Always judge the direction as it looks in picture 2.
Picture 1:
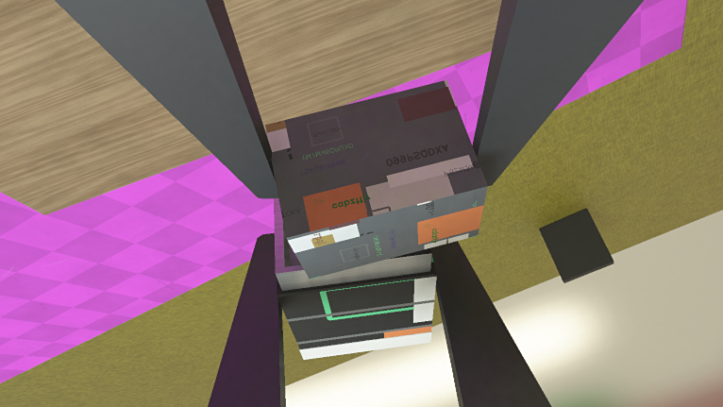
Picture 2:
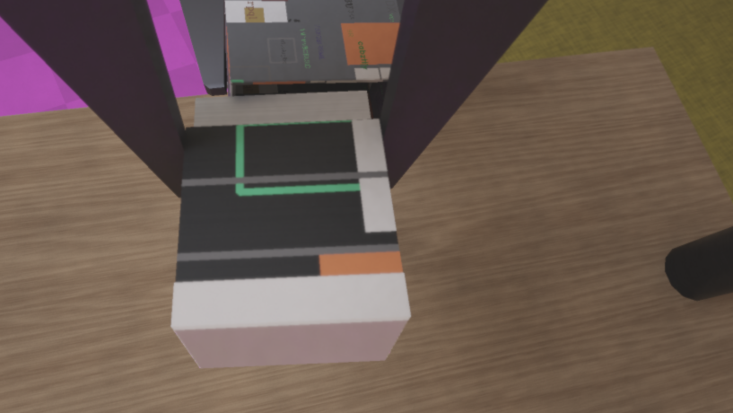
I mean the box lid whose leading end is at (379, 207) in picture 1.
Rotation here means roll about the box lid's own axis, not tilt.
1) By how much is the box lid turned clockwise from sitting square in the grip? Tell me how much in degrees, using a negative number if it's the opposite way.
11
